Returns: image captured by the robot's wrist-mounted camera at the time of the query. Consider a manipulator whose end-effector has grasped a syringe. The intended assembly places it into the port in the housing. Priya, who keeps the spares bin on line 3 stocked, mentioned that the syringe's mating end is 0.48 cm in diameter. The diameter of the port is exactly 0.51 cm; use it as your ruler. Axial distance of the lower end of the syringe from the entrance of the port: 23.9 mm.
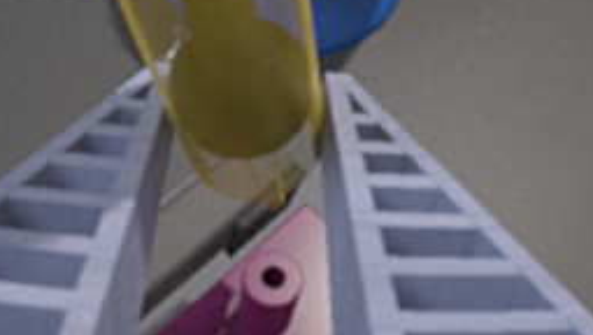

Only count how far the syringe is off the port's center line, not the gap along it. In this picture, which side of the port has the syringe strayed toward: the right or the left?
It has strayed toward the left.
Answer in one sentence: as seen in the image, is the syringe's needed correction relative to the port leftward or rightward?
Its needed correction is rightward.
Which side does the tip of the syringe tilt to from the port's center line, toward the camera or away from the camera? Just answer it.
away
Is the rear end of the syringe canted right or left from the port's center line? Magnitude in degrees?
left, 10 degrees
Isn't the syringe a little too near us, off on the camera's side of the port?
No
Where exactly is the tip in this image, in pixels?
(272, 199)
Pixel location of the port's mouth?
(273, 277)
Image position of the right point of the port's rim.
(286, 280)
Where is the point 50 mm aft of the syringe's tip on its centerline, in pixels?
(229, 42)
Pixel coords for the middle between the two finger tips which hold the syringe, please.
(249, 101)
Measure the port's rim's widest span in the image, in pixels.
27 px
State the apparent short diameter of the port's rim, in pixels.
24 px
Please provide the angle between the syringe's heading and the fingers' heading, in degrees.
55 degrees
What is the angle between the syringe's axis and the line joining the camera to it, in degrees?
23 degrees
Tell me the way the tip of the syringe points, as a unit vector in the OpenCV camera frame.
[0.11, 0.59, 0.80]
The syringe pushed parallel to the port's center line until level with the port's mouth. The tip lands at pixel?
(262, 255)
